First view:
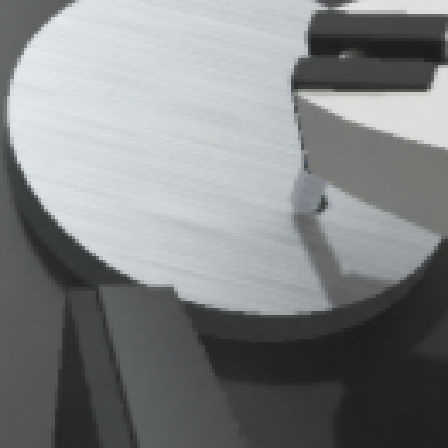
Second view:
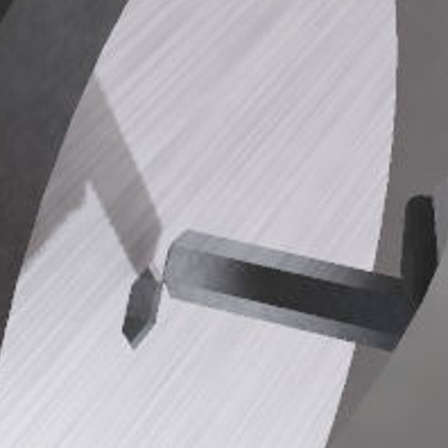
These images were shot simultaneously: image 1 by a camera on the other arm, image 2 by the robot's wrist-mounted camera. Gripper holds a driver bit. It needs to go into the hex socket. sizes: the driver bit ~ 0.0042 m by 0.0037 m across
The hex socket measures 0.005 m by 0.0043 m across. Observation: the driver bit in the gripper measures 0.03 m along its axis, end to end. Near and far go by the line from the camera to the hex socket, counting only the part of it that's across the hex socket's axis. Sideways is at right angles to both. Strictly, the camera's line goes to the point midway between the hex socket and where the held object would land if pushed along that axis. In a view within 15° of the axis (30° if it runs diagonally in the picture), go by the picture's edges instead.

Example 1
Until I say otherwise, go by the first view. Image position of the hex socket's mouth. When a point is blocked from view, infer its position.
(312,200)
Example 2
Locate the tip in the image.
(303,204)
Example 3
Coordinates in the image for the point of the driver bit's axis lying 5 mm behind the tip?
(311,182)
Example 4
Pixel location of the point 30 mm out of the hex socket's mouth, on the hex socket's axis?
(371,56)
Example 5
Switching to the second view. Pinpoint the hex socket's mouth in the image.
(143,305)
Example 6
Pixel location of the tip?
(175,262)
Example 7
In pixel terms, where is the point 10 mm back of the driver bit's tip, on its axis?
(330,299)
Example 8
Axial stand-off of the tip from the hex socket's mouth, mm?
1.4 mm
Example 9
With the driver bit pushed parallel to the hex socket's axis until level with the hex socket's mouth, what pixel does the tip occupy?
(153,257)
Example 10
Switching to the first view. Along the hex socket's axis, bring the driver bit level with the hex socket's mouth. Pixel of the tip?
(300,210)
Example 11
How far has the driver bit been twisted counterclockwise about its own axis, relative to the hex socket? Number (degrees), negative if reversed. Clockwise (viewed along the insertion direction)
-6
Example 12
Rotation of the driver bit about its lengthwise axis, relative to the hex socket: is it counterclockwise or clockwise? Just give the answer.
Clockwise
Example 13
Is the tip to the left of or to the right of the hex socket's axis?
Left
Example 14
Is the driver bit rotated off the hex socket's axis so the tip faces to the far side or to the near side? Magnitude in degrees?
Far side, 1 degree
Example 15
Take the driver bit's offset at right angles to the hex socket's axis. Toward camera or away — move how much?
2.8 mm away from the camera.
